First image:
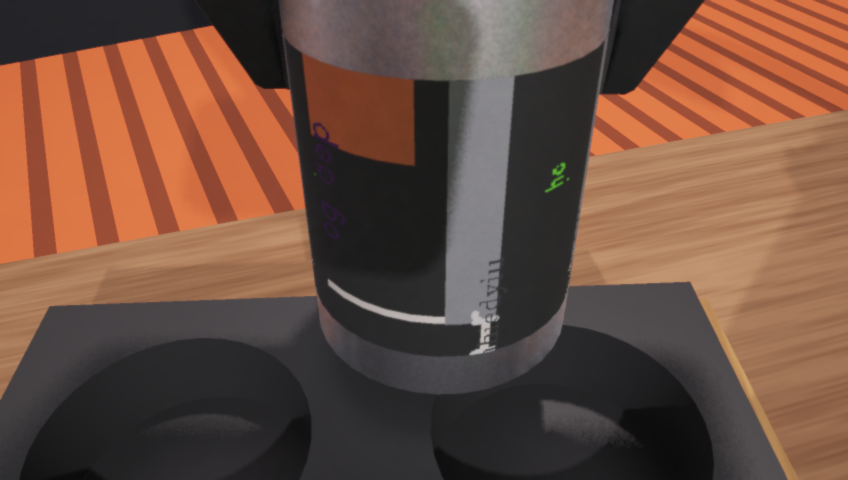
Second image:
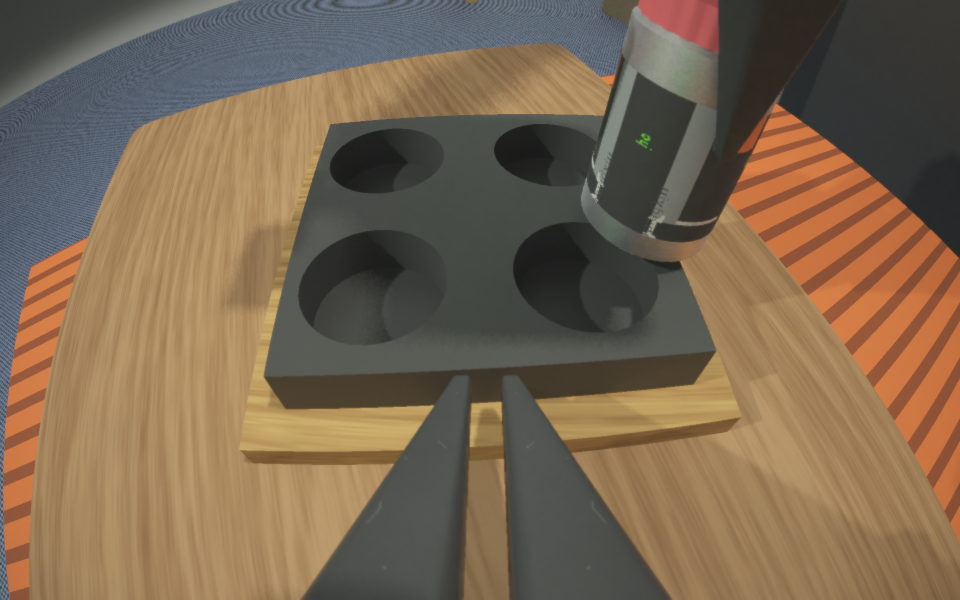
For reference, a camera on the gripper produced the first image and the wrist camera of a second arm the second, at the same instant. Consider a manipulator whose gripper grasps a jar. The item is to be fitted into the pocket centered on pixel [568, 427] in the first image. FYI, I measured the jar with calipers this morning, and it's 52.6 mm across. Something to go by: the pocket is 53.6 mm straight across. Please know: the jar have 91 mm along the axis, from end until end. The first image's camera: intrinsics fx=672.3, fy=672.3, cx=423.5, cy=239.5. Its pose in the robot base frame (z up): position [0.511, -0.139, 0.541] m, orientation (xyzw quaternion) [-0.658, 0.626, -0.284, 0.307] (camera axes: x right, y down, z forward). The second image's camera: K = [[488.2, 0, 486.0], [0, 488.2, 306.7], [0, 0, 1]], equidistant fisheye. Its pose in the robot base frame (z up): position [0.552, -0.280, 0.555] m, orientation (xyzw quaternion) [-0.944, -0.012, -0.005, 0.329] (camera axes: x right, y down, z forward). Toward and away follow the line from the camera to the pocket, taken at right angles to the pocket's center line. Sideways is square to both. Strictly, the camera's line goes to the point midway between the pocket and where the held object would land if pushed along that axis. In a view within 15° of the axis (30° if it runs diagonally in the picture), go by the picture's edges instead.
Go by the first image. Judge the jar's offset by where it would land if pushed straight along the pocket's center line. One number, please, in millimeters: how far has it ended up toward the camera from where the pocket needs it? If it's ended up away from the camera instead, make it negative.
-22.3 mm
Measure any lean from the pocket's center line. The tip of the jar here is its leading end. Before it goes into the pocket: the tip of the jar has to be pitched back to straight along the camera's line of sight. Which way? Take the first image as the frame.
Away from the lens
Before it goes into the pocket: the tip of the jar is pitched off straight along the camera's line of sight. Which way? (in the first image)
Toward the lens
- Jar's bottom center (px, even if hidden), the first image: (440, 307)
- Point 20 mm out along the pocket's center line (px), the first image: (583, 361)
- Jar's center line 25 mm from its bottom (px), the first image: (441, 212)
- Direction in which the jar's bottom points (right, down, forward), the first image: [0.00, 0.81, 0.59]
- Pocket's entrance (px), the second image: (587, 271)
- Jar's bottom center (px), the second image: (643, 216)
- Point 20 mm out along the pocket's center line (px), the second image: (597, 230)
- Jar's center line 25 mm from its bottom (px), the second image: (664, 166)
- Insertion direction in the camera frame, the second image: [-0.02, 0.62, 0.78]
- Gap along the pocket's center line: 5.8 mm
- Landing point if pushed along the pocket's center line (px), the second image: (640, 227)
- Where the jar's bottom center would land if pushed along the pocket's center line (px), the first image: (440, 325)
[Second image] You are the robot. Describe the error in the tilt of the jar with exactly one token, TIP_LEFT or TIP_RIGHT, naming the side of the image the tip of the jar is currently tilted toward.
TIP_LEFT
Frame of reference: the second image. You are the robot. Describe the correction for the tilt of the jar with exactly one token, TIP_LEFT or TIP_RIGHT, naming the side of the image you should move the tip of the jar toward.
TIP_RIGHT
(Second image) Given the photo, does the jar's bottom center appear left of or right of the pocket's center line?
Right
